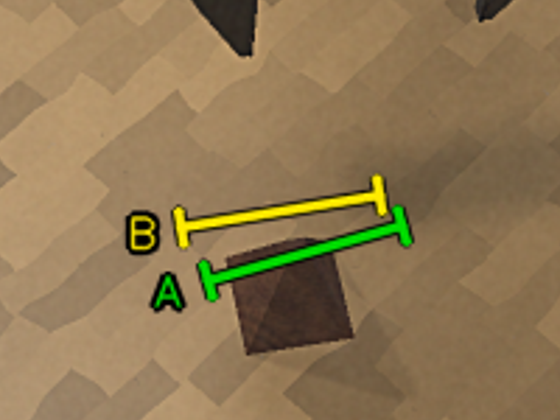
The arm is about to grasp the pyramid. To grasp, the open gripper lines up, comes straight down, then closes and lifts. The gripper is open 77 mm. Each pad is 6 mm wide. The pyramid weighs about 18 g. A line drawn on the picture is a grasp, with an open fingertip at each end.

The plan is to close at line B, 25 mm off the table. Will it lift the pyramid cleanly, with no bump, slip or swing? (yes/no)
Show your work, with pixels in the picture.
Open fingertips: (181, 227) and (379, 195)
Way in: clear.
Between the pads: nothing. They close 11 mm to the side of it.
Answer: no
